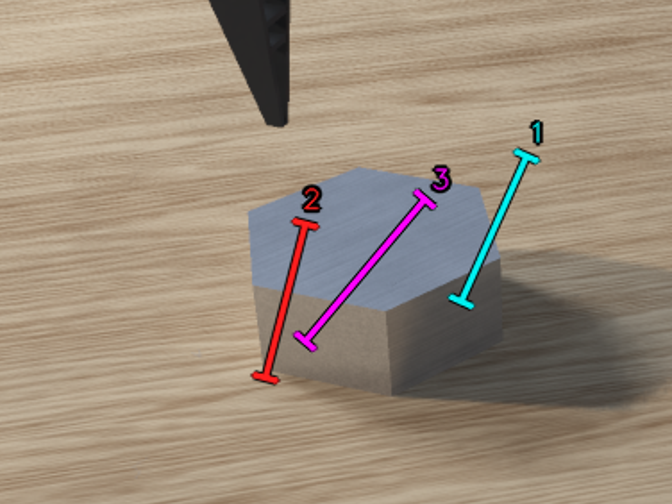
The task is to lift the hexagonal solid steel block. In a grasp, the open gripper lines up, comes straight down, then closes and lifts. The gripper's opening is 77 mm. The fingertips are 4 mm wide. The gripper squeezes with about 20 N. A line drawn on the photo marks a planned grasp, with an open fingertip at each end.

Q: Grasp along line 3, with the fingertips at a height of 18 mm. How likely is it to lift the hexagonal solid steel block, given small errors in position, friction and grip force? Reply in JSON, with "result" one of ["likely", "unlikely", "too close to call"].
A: {"result": "likely"}
